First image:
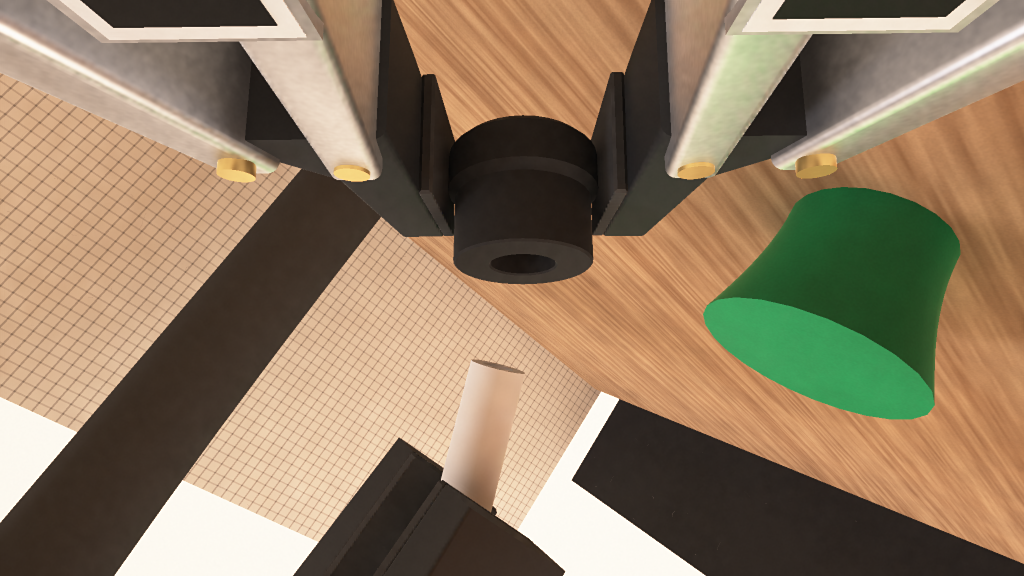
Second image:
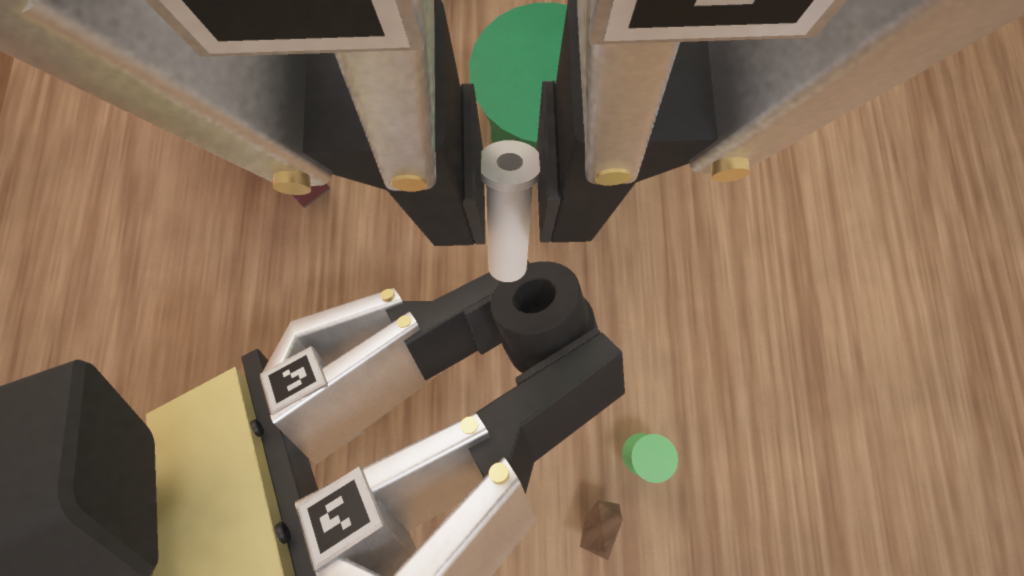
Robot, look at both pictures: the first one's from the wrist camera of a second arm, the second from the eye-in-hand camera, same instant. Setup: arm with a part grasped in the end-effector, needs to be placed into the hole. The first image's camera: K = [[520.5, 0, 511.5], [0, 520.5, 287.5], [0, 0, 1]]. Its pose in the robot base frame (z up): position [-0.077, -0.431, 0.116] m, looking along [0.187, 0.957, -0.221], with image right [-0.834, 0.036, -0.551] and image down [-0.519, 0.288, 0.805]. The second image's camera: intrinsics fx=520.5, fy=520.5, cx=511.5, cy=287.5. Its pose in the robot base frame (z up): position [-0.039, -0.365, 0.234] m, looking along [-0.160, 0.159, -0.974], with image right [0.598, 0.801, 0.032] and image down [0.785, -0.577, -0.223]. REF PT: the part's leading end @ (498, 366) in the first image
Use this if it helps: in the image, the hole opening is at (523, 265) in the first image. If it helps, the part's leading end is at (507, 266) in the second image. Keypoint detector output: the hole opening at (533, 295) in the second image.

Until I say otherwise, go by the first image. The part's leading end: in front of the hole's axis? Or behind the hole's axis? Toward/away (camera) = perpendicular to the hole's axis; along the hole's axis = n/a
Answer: in front
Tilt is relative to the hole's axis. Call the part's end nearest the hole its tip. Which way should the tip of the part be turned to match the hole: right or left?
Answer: Left
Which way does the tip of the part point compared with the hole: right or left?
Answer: Right
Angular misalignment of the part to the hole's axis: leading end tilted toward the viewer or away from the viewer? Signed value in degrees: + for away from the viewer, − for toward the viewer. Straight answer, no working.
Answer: -12.8
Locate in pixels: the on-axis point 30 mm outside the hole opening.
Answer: (523, 428)
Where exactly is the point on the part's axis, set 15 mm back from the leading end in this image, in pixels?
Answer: (476, 452)
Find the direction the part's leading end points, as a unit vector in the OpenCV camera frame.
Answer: [0.24, -0.97, 0.05]
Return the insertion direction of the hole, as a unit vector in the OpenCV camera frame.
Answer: [0.00, -0.96, 0.27]
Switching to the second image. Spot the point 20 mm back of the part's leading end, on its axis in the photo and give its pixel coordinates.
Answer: (508, 210)
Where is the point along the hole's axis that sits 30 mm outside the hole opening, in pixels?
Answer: (502, 219)
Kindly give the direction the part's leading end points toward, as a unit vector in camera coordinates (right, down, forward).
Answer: [-0.02, 0.58, 0.82]
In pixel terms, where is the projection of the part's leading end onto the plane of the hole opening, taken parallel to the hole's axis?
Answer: (528, 313)
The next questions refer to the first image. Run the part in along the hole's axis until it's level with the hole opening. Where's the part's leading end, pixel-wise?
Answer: (499, 257)
